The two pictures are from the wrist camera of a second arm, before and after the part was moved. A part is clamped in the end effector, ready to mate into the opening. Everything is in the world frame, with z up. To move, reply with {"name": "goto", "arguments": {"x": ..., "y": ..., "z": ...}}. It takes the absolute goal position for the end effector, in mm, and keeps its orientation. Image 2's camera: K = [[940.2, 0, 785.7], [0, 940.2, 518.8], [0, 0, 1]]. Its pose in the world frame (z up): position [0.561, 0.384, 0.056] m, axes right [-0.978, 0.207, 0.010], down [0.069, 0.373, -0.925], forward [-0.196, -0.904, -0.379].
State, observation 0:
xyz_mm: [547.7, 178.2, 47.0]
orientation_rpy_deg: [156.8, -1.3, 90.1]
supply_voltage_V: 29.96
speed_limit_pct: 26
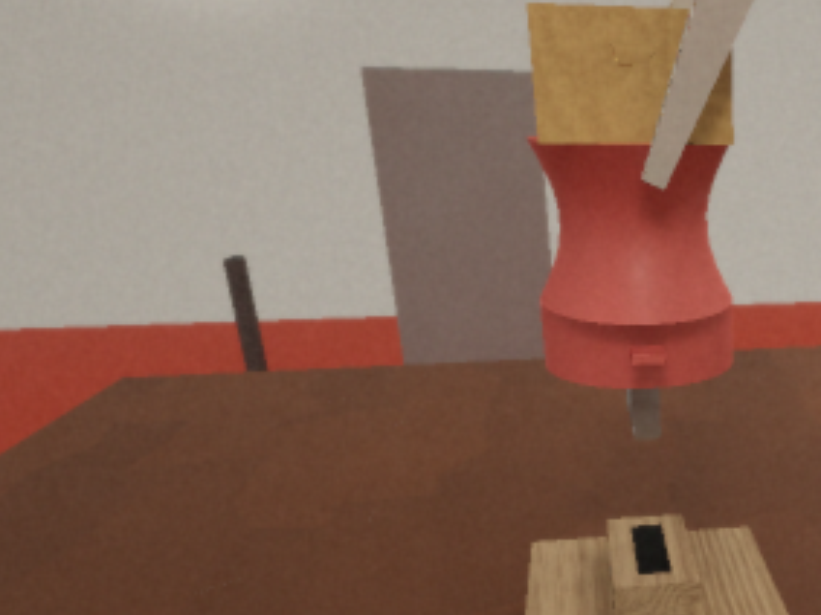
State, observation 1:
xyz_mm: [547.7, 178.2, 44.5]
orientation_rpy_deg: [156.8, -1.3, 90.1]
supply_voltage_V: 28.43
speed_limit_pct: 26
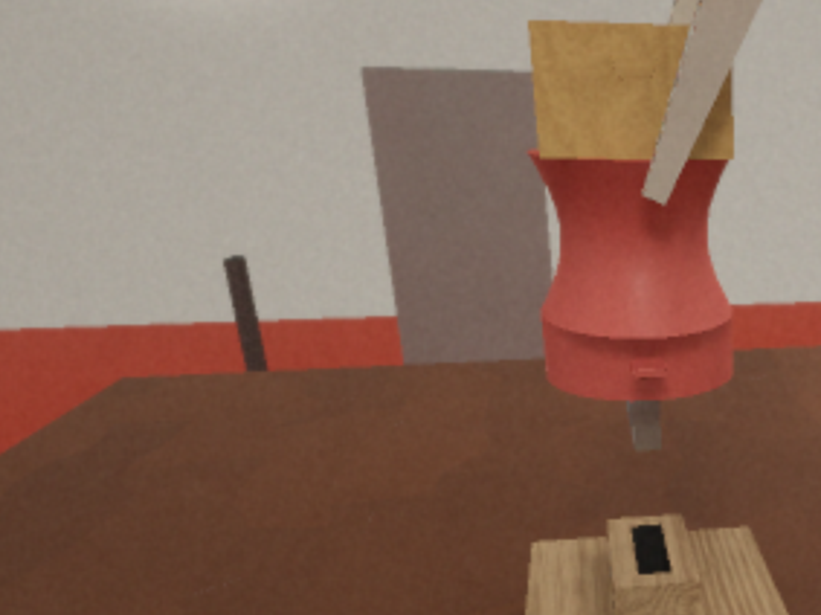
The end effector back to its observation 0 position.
{"name": "goto", "arguments": {"x": 547.7, "y": 178.2, "z": 47.0}}
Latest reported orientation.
[156.8, -1.3, 90.1]
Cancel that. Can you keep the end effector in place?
{"name": "goto", "arguments": {"x": 547.7, "y": 178.2, "z": 44.5}}
